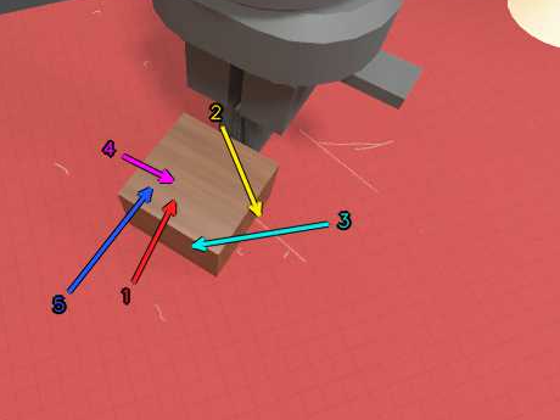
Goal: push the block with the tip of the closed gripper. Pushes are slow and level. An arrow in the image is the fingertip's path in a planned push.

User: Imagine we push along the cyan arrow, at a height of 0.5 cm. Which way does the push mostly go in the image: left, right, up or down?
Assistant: left

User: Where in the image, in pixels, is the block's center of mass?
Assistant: (200, 195)

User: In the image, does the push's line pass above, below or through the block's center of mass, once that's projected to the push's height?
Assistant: Below it

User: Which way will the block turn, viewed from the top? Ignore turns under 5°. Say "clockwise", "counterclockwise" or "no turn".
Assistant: clockwise
